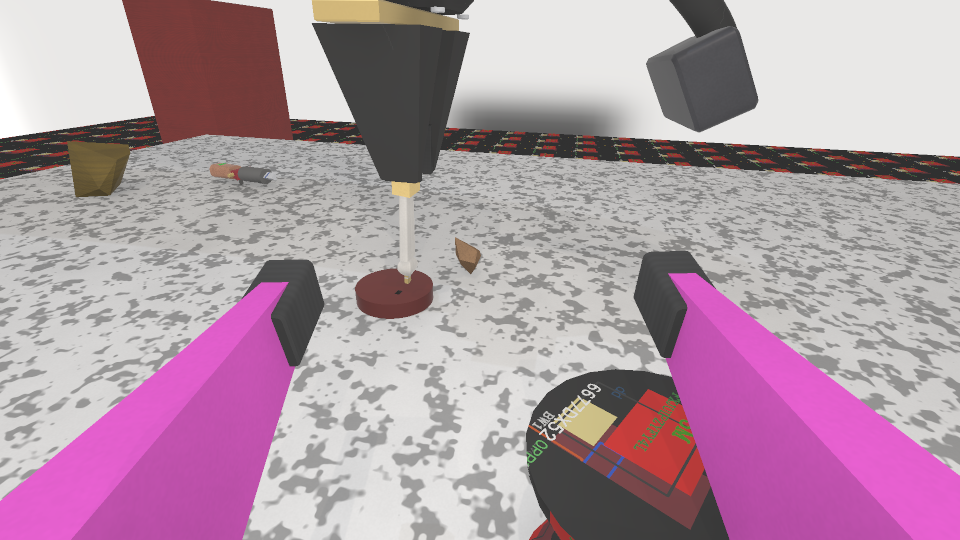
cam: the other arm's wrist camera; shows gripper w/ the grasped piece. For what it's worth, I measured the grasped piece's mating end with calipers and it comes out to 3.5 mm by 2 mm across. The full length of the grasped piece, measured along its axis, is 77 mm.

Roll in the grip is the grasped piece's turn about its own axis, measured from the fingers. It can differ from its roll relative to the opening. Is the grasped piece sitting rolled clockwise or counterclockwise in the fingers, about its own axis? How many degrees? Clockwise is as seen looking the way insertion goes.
Hard to tell from this view: somewhere between 60° clockwise and 8° counterclockwise. A closer look or another angle would help.

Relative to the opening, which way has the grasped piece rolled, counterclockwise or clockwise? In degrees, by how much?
Unclear from this view: probably between 52° clockwise and 16° counterclockwise. I'd look again from closer, or from another side.

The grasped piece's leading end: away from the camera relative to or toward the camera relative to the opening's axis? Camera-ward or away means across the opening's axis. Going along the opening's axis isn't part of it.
Toward

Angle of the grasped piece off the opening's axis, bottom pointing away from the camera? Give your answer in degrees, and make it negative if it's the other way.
6

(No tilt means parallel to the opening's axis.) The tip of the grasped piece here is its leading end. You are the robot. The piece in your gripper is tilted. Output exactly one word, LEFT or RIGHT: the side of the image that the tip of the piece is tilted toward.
LEFT

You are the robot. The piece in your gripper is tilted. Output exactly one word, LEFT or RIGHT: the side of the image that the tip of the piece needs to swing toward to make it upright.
RIGHT
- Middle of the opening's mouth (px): (398, 292)
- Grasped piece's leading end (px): (408, 282)
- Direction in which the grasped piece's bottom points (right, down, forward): [-0.07, 0.85, 0.52]
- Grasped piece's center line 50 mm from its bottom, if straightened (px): (402, 188)
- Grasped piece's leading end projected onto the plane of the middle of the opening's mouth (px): (408, 293)
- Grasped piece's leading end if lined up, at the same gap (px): (397, 280)
